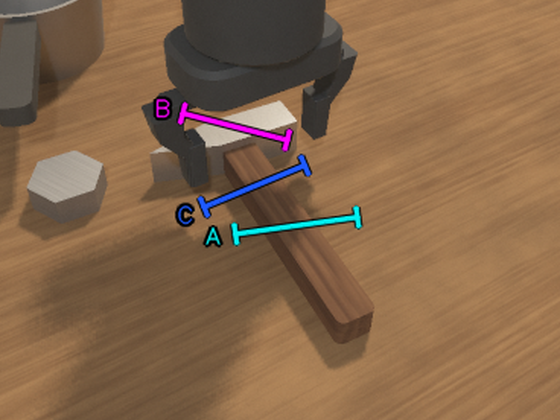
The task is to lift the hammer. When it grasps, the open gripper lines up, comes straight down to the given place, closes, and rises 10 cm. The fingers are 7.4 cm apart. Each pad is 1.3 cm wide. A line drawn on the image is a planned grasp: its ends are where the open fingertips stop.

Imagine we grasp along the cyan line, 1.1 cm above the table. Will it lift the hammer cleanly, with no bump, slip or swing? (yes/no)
no
